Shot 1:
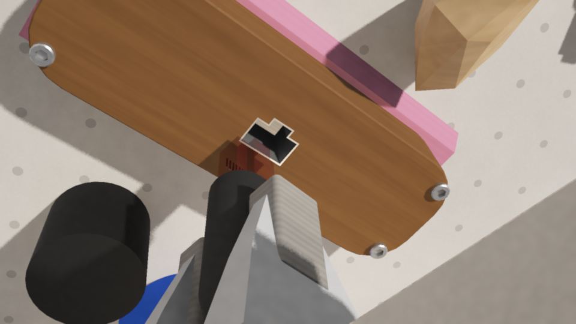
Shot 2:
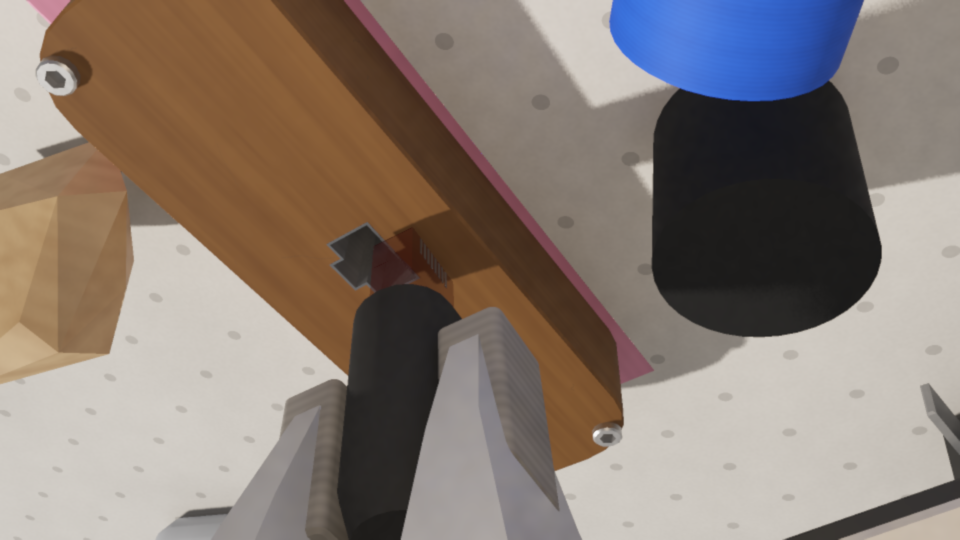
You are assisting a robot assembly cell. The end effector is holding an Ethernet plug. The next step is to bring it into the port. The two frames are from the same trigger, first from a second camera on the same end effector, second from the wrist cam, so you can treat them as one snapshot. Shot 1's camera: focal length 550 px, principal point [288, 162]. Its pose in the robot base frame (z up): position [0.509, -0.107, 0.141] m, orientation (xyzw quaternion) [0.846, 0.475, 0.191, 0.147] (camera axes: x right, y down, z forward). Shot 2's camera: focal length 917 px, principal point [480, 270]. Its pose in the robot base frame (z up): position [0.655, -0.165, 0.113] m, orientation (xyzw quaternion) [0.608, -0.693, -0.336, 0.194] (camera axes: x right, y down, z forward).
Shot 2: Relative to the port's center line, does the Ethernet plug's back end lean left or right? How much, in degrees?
right, 4°

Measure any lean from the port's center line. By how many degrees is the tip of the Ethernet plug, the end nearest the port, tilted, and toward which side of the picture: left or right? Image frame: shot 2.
4° to the left

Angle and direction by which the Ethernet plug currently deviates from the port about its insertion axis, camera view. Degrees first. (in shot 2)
5° clockwise

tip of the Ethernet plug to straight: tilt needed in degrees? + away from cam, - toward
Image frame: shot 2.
-5°

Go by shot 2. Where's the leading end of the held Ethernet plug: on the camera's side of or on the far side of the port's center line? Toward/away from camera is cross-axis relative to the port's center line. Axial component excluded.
camera's side

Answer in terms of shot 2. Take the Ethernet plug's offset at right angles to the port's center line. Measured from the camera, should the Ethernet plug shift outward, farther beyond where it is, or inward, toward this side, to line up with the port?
Outward
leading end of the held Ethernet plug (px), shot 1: [247, 156]
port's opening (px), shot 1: [269, 142]
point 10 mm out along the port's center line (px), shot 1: [272, 163]
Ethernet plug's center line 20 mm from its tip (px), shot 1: [245, 211]
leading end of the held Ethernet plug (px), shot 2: [414, 263]
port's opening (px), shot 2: [373, 261]
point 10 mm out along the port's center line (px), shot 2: [365, 307]
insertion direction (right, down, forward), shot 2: [0.04, -0.66, 0.75]
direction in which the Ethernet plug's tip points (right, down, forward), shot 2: [-0.05, -0.60, 0.80]
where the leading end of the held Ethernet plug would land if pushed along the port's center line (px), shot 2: [414, 256]
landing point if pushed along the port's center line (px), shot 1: [246, 153]

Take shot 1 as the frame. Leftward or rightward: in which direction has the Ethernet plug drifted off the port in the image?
Leftward

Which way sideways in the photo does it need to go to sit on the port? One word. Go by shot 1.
right

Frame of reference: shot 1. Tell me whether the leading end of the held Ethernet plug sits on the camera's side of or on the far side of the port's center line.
far side

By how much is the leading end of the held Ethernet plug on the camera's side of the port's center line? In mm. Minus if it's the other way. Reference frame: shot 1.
-2.5
